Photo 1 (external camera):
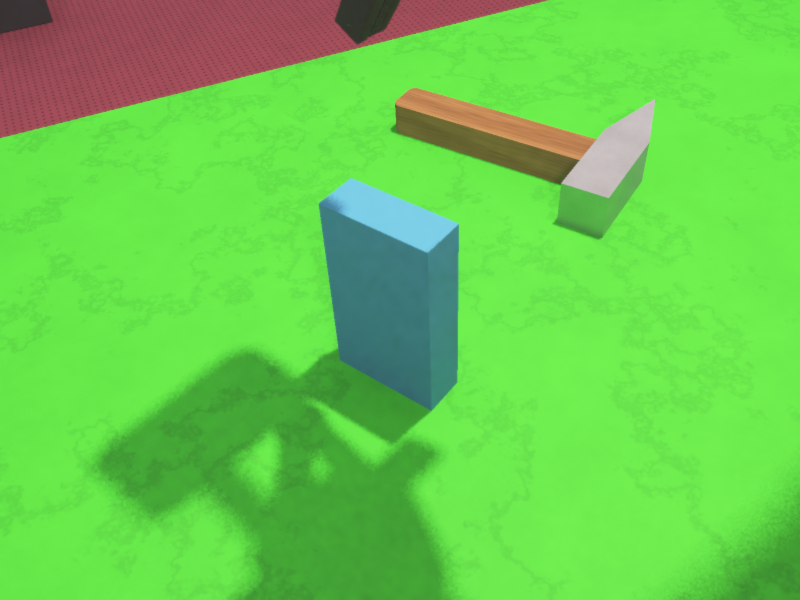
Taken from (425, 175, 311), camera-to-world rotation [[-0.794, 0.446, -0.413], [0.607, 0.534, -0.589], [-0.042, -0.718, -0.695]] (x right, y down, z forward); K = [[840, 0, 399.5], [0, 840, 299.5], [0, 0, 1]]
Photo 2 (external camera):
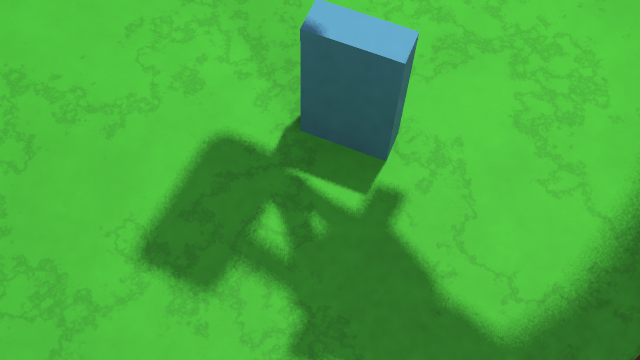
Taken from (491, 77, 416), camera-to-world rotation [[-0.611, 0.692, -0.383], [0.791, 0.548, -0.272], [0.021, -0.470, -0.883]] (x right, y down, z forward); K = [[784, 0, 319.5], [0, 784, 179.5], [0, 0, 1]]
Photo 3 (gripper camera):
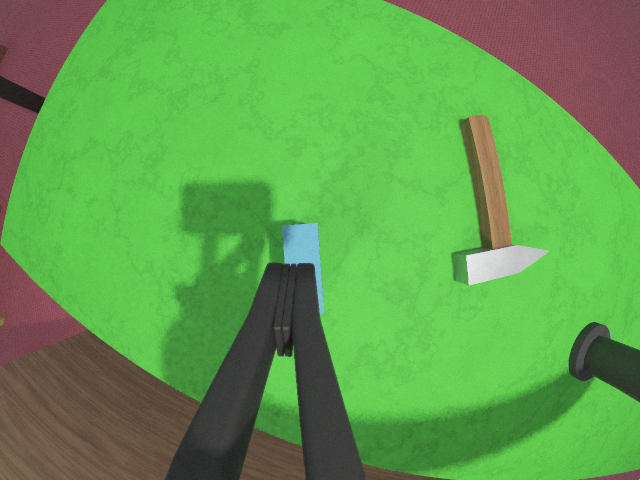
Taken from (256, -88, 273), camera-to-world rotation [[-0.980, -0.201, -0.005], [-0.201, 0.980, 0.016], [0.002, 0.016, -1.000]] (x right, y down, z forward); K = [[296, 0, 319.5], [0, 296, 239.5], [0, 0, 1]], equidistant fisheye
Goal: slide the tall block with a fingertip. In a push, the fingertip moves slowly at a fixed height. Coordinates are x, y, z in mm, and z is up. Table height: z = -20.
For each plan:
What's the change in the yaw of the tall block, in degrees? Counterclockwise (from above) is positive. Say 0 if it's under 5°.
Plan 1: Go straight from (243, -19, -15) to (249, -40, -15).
0
